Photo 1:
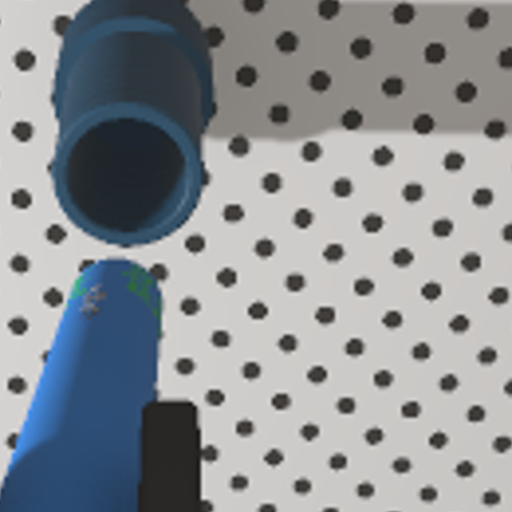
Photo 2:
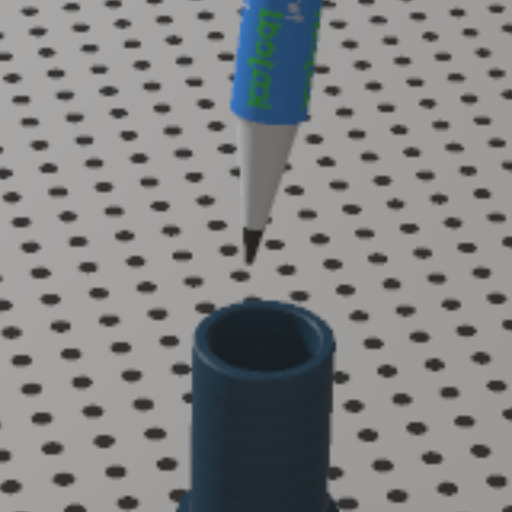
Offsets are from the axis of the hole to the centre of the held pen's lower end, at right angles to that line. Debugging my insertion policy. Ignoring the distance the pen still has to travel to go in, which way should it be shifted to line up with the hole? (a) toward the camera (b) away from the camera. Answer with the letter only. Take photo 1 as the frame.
a
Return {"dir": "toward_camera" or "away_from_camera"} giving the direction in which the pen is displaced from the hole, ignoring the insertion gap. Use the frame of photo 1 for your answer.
{"dir": "away_from_camera"}
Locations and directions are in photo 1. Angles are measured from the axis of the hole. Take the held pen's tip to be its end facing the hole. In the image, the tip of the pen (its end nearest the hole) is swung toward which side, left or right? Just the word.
right
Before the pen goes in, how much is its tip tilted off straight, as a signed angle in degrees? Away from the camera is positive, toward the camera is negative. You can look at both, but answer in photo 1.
+13.6°
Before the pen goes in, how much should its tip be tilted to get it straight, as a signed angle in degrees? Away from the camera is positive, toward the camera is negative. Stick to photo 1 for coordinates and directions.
-13.6°
